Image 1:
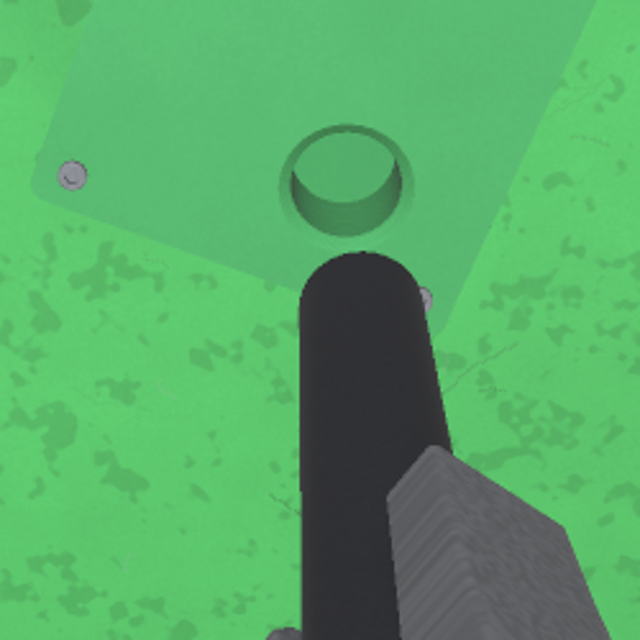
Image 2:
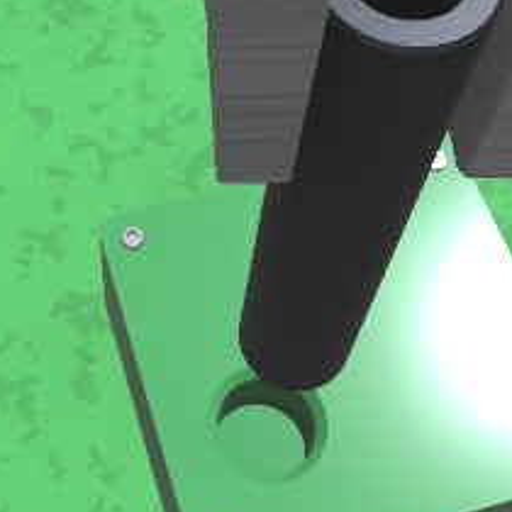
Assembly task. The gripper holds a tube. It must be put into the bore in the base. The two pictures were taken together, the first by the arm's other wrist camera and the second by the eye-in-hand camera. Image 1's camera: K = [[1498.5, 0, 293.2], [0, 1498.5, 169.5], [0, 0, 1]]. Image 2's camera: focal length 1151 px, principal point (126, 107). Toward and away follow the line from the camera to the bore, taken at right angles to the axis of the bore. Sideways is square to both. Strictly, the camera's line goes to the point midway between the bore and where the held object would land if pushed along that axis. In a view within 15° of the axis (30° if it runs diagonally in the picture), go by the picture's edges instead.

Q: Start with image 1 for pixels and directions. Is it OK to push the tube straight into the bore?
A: Yes. It's lined up and straight, so guide it straight in.
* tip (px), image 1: (361, 309)
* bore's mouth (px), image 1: (346, 189)
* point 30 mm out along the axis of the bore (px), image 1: (354, 270)
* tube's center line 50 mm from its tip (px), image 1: (384, 544)
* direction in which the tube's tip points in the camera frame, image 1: [0.00, -0.33, 0.94]
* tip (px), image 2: (294, 336)
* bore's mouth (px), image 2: (266, 423)
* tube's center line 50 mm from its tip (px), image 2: (351, 152)
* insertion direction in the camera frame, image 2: [0.01, 0.53, 0.85]
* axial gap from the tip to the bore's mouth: 41 mm
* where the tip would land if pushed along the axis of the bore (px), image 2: (266, 426)
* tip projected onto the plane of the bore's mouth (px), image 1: (349, 191)
